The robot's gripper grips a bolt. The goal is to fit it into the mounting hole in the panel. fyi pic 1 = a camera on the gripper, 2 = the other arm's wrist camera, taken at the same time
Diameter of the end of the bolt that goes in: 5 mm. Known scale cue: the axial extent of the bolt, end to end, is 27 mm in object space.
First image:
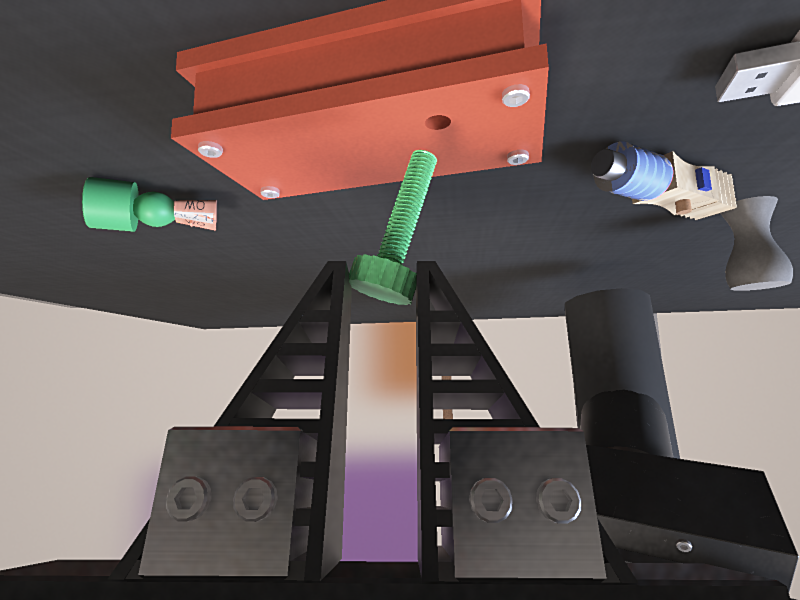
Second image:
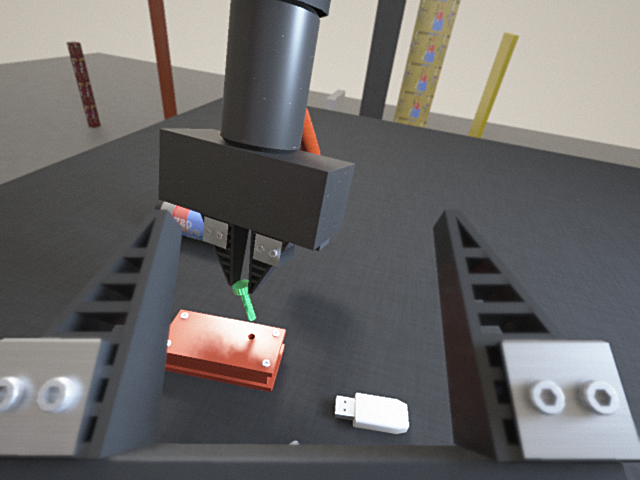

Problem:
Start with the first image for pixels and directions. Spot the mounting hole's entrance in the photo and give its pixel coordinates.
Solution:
[437, 122]

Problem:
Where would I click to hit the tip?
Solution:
[424, 157]

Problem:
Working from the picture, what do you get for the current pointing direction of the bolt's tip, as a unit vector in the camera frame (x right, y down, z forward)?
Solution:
[0.30, -0.93, 0.20]

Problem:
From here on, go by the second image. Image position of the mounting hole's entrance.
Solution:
[251, 336]

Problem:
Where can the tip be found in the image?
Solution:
[252, 318]

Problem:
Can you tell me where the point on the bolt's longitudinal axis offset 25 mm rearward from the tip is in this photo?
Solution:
[242, 287]

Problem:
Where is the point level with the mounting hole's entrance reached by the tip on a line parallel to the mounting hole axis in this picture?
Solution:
[252, 328]

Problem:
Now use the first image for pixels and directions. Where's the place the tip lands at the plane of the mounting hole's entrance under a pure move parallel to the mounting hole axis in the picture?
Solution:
[423, 106]

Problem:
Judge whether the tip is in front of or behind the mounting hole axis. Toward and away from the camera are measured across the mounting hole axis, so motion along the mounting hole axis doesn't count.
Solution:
In front

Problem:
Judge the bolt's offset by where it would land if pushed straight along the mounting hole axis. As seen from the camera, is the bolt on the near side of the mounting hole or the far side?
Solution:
near

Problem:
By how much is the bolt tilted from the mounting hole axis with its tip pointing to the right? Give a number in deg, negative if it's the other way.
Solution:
18

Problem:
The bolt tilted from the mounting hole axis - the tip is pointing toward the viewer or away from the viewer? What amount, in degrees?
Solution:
Away, 4°

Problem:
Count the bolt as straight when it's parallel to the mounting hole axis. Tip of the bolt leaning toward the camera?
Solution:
No

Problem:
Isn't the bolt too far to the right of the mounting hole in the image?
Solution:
No

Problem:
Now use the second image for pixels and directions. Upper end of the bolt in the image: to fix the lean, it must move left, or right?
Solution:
right

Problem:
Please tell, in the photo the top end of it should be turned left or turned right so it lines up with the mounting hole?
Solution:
right

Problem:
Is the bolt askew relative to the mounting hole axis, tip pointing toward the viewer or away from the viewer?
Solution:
Toward

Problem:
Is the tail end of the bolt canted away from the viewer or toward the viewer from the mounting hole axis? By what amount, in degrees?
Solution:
Away, 13°
